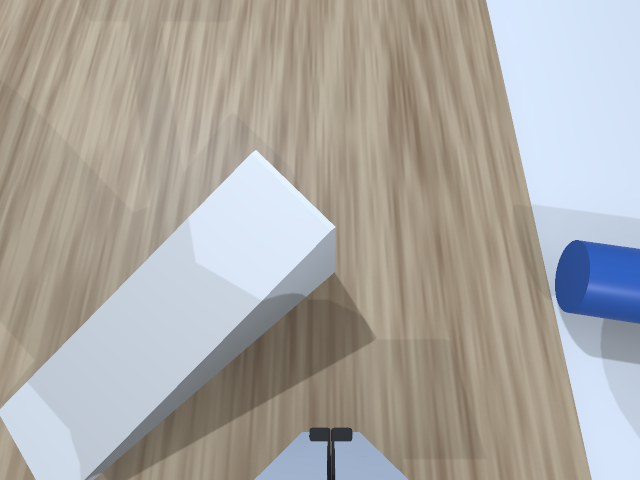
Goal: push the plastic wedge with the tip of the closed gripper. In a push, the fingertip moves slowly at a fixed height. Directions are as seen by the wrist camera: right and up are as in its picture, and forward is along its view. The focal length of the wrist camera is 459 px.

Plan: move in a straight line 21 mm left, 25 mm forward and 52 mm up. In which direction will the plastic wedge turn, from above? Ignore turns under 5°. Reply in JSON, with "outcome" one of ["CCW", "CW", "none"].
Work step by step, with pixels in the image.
The push goes from (330, 442) to (273, 271).
In the image, it goes mostly up.
The center of mass is at (207, 296). Projected to the push's height, it's at (211, 302).
The push's line passes right of the center of mass.
Pushing up, right of the center of mass, turns it counterclockwise.
Answer: {"outcome": "CCW"}

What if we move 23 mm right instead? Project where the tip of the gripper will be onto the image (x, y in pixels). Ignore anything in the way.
(402, 442)
